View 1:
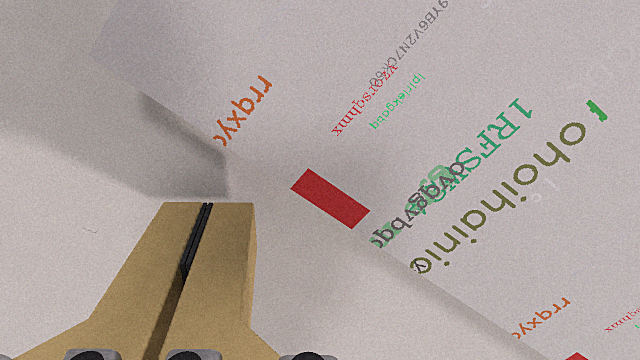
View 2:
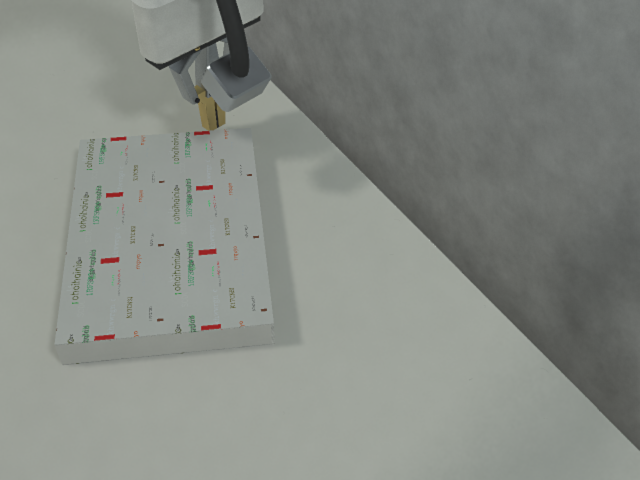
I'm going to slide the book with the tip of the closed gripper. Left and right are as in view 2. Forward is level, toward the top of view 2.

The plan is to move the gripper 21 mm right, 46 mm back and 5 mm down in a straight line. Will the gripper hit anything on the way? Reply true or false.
true
